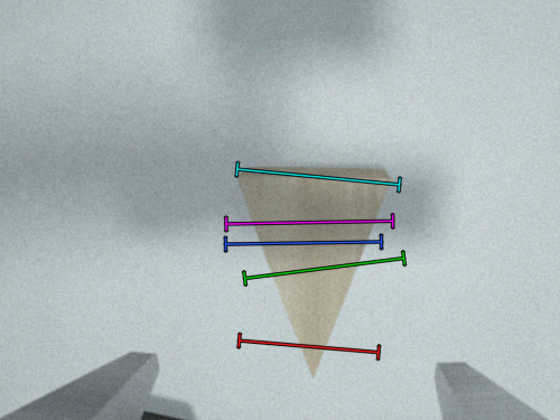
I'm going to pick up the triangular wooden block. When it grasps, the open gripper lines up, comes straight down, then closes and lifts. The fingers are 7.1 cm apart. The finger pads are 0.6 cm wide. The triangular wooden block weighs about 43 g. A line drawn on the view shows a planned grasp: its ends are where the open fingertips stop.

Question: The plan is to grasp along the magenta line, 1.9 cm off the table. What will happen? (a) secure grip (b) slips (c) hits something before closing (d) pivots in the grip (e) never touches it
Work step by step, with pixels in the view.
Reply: Open fingertips: [226, 224] and [392, 221]
Way in: clear.
The fingers overlap it by 0.4 cm from their tips.
Width at the pads: 5.1 cm
Once gripped, the pads press on it about 20° from head-on.
Weight: about 43 g
Center of mass: [314, 244], 1.3 cm horizontally from the middle of where it's gripped
The pads can hold that.
Answer: a
